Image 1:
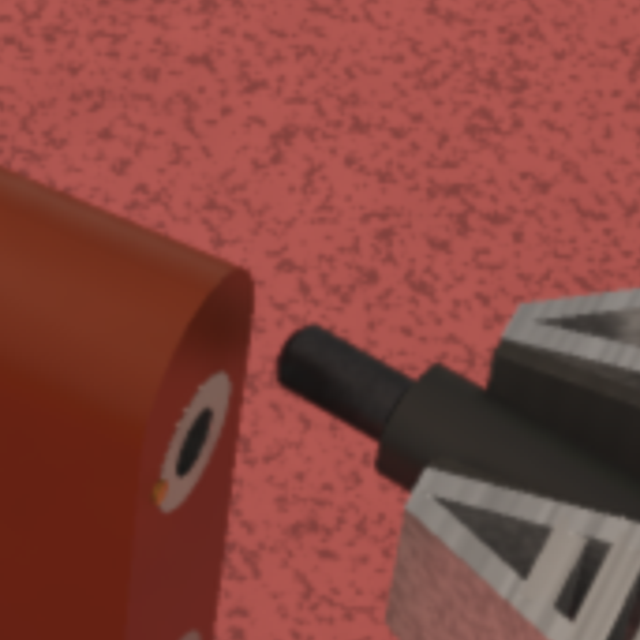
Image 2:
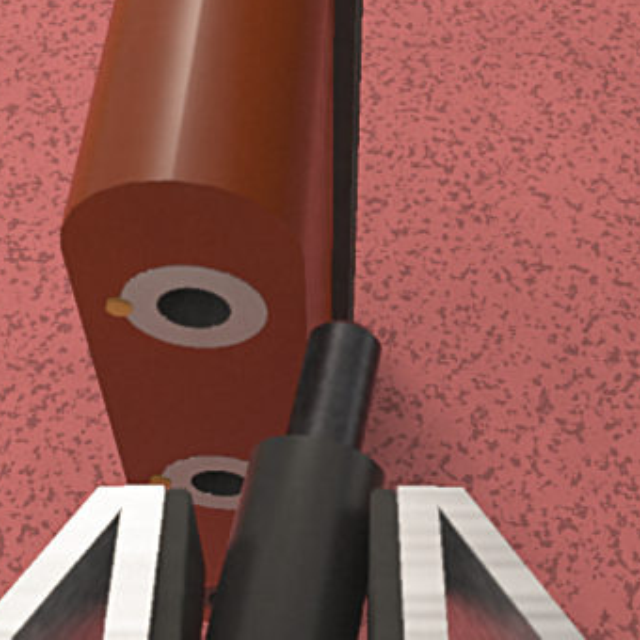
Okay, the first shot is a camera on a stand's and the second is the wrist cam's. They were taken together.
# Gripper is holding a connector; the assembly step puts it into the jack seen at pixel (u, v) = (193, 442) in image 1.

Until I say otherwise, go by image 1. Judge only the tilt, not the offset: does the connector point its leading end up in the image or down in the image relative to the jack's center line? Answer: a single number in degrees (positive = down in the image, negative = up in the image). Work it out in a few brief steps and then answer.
Leading end at (289, 349)
20 mm back along its center line: (512, 478)
If it were straight, that would be at (530, 452)
The difference has a component of 30.7 px down in the image
At about 13.62 px/mm, that's 30.7 / 13.62 = 2.3 mm
Its tail end leans asin(2.3 / 20) = 7° that way, so its leading end points up in the image
Final answer: -7
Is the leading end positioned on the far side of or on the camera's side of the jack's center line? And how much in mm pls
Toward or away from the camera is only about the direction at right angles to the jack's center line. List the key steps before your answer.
Image 1: leading end at (289, 349), jack at (193, 442)
Image 2: leading end at (347, 333), jack at (194, 308)
Let g be the gap along the axis, d the offset away from image 1's camera, and s the offset downward in image 1
s ≈ -9.1 mm
In image 1 it looks 3.8 mm out along the axis: 0.96 g + 0.27 d + 0.01 s = 3.8
In image 2 it looks 11.5 mm across the axis (right is positive): 0.78 d - 0.63 s = 11.5
Solving: g = 2.0 mm, d = 7.4 mm
Final answer: far side, 7.4 mm
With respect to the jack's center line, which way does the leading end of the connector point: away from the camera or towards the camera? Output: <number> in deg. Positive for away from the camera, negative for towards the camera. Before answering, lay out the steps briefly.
If it were straight, the connector would be seen about 75° from end-on
It's seen about 71° from end-on
Its tail end leans 75 - 71 = 4° towards the camera, so its leading end points away from the camera
Final answer: 4
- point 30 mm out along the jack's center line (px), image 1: (565, 605)
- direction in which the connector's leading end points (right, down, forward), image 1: [-0.81, -0.50, 0.31]
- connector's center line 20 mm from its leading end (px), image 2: (291, 595)
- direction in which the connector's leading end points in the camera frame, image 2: [0.19, -0.77, 0.60]
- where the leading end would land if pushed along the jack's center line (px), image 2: (348, 311)
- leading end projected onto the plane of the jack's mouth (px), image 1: (266, 340)
